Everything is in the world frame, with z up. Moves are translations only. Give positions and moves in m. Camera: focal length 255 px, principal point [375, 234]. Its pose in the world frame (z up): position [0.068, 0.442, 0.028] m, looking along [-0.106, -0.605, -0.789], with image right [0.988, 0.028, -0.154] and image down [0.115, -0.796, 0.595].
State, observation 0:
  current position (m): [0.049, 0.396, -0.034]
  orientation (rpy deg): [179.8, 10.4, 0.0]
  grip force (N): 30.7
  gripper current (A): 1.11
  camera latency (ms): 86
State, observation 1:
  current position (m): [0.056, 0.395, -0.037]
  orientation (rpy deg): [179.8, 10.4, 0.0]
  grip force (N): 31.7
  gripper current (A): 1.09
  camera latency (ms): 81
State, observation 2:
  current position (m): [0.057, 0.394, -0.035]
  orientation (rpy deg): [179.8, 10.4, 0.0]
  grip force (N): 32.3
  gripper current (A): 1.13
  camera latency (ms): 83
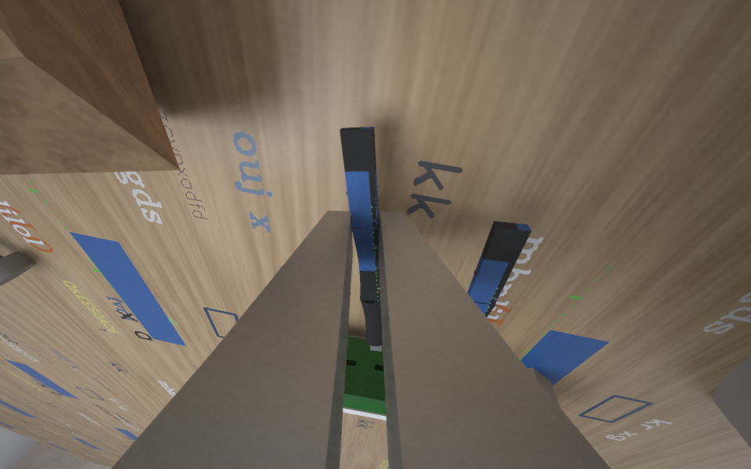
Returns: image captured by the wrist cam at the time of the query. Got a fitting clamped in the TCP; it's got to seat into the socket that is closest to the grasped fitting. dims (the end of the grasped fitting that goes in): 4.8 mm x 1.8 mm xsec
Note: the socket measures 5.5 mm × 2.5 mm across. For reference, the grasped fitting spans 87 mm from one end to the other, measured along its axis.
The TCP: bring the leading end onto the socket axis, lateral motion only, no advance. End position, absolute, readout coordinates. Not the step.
[0.060, 0.394, -0.033]
